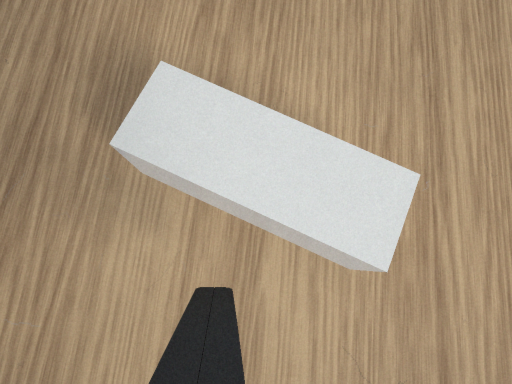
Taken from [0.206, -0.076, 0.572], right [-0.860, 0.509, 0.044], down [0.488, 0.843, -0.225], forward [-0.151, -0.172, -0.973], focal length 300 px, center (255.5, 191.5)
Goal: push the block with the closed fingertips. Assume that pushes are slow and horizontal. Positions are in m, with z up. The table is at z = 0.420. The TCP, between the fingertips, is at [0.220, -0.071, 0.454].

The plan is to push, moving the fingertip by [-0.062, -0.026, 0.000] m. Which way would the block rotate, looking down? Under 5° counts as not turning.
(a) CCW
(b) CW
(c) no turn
a

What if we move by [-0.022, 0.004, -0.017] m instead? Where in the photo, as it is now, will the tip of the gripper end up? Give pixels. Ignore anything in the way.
[267, 268]

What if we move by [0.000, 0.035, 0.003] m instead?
[263, 383]

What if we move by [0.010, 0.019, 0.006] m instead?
[213, 360]

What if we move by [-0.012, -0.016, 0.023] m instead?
[217, 232]

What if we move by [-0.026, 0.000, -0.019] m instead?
[270, 255]
